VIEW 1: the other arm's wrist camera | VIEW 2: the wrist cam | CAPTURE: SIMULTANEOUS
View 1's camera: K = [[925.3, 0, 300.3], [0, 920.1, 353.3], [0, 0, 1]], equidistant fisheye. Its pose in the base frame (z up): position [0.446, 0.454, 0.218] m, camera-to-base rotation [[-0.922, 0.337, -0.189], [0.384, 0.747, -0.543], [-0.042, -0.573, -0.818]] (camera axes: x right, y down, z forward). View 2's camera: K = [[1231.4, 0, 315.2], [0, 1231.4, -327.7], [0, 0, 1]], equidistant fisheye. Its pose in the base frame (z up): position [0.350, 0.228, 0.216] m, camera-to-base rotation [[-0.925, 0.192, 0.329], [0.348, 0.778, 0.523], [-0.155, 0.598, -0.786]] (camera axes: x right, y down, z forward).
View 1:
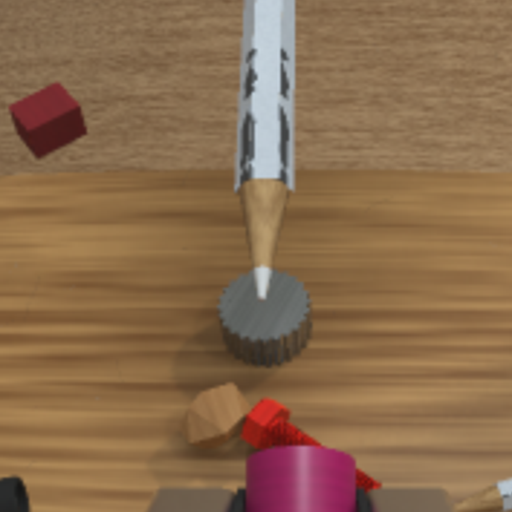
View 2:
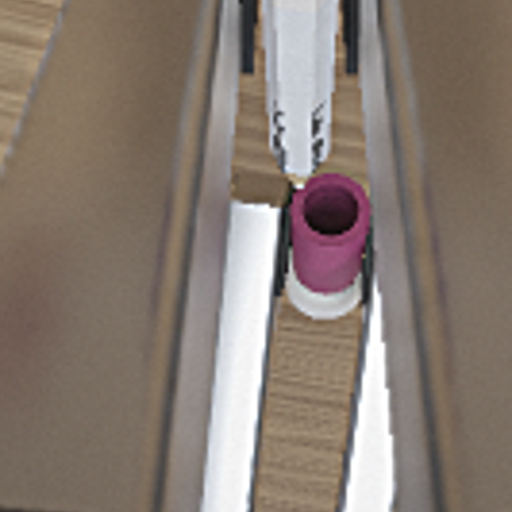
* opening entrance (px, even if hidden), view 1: [300, 463]
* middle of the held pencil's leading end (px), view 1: [261, 299]
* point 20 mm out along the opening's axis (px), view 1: [300, 318]
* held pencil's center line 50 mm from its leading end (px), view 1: [268, 22]
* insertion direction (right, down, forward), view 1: [0.00, 0.91, -0.41]
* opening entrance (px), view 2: [331, 209]
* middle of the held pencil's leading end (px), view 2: [299, 186]
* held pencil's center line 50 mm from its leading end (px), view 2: [299, 59]
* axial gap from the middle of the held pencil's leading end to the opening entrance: 21.2 mm
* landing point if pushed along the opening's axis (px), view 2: [299, 223]
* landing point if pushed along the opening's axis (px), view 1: [258, 455]
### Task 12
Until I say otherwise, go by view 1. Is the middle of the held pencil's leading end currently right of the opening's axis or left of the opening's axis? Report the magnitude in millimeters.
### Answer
left, 5.1 mm
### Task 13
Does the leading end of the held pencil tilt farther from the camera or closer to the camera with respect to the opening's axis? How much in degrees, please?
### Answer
0°
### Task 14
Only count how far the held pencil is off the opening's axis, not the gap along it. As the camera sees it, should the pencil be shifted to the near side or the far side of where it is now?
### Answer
the far side
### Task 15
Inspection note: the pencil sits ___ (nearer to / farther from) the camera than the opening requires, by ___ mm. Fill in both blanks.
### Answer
Nearer to, 3.0 mm
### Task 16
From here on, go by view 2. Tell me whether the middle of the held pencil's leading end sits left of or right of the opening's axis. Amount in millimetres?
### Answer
left, 5.3 mm
